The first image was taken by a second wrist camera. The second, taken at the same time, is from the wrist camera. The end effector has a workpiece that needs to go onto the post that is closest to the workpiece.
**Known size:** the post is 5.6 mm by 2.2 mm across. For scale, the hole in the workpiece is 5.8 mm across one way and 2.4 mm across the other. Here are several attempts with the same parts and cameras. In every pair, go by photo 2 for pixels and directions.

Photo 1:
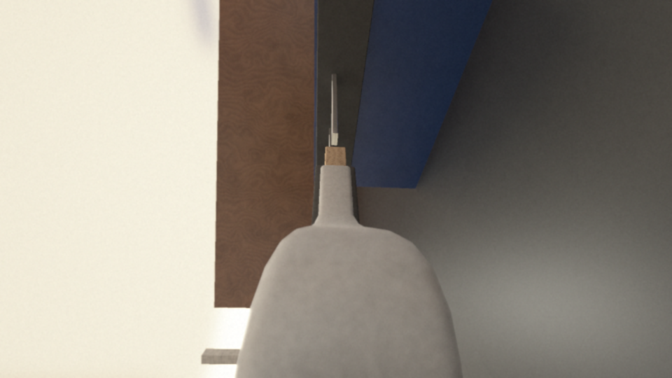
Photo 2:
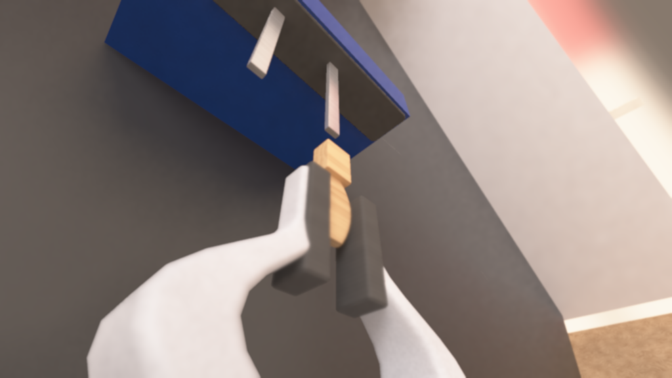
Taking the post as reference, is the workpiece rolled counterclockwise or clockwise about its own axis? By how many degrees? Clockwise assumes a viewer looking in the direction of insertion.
0 degrees

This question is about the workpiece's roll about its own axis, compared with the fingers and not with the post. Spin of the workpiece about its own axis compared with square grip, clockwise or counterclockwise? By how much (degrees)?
0 degrees

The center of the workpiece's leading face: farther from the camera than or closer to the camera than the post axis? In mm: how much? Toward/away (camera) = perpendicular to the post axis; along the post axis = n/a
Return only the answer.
0.0 mm

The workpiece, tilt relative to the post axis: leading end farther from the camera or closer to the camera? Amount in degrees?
0 degrees

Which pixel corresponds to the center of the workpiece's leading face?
(332, 152)

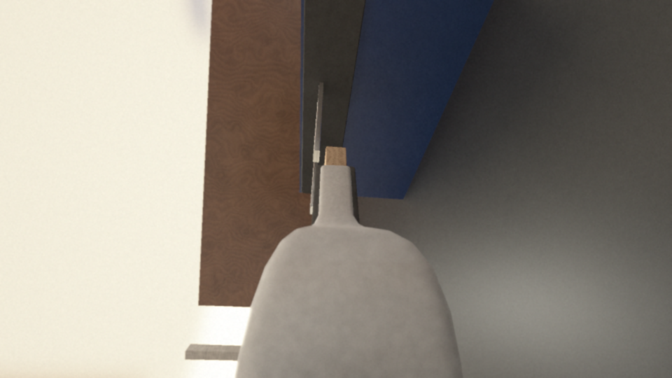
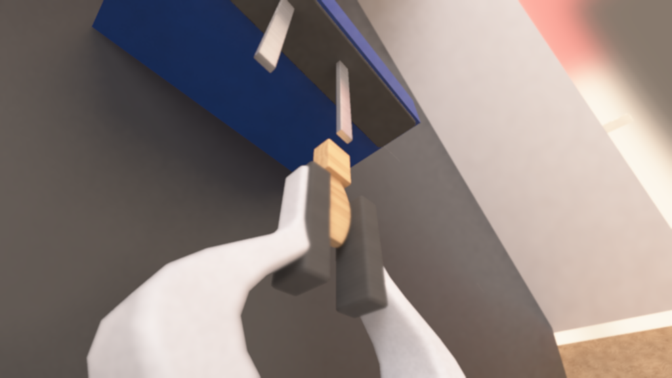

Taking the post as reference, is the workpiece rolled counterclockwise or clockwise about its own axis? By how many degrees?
0 degrees

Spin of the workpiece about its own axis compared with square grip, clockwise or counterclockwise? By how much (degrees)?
clockwise, 2 degrees

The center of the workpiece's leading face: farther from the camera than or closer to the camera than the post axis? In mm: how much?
farther, 5.3 mm

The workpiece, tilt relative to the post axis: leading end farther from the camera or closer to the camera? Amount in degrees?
closer, 1 degree

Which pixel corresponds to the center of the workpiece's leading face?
(331, 152)

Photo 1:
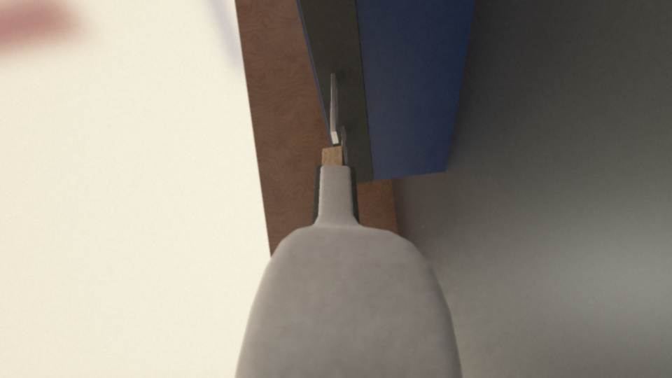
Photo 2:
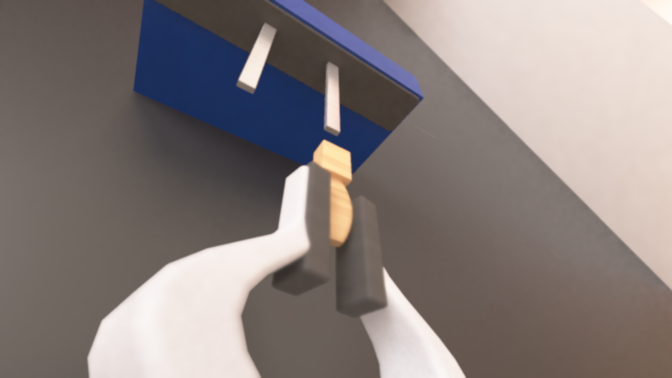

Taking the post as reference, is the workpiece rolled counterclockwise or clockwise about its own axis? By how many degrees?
0 degrees

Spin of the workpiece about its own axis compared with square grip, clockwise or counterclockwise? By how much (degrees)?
counterclockwise, 13 degrees

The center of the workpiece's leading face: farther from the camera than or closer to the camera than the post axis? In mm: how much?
0.0 mm

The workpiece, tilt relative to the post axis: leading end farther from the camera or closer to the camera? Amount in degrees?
0 degrees

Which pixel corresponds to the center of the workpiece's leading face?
(331, 152)

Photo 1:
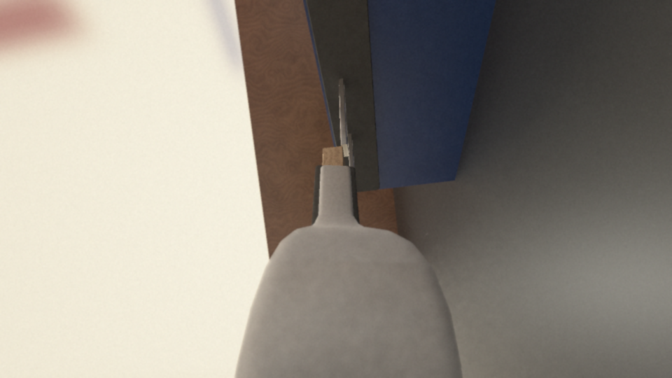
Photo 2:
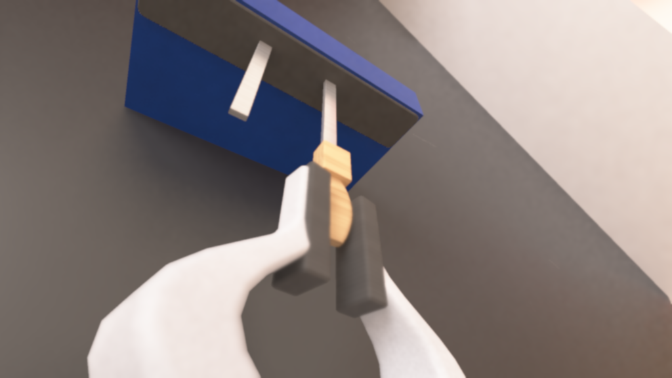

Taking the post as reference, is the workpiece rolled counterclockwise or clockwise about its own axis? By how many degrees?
clockwise, 2 degrees

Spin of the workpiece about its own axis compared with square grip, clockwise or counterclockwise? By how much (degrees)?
counterclockwise, 11 degrees

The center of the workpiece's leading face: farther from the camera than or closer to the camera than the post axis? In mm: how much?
closer, 3.9 mm

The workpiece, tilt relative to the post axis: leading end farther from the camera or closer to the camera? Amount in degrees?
0 degrees

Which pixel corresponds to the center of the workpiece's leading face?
(331, 152)

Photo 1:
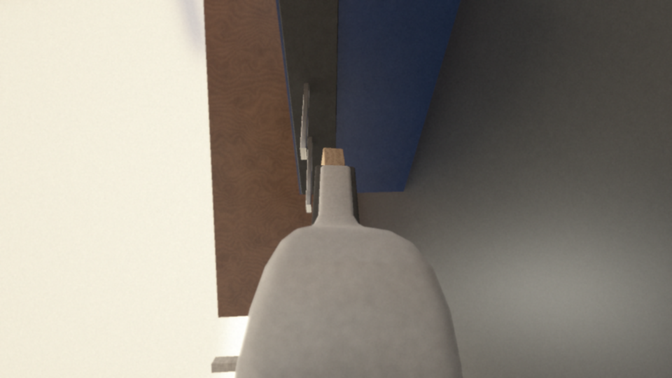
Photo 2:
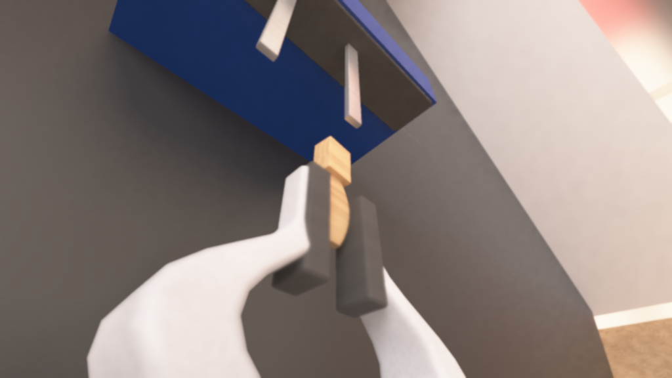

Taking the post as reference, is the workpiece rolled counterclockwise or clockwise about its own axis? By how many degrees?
clockwise, 7 degrees

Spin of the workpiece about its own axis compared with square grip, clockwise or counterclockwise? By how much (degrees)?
clockwise, 4 degrees

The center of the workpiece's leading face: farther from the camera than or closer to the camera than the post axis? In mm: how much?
farther, 7.9 mm

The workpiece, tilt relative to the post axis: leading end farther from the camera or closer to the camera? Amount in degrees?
closer, 2 degrees

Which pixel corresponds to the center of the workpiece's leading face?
(332, 149)
